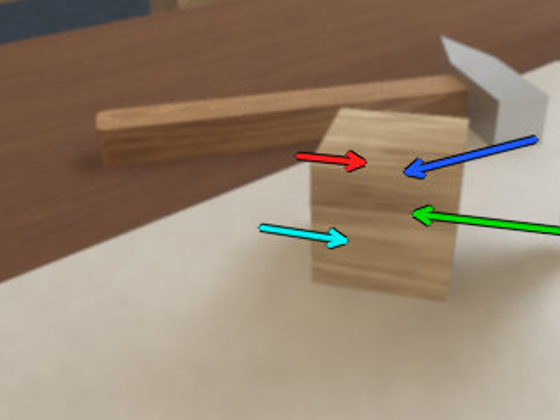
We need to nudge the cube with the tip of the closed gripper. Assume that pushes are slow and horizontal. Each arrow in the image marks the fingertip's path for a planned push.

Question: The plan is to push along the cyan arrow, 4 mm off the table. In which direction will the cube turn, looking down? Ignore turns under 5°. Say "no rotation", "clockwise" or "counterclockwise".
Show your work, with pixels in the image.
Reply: The push goes from (261, 227) to (344, 240).
In the image, it goes mostly right.
The center of mass is at (391, 200). Projected to the push's height, it's at (389, 247).
The push's line passes through the center of mass.
Pushing right, through the center of mass, slides it with almost no turn.
Answer: no rotation
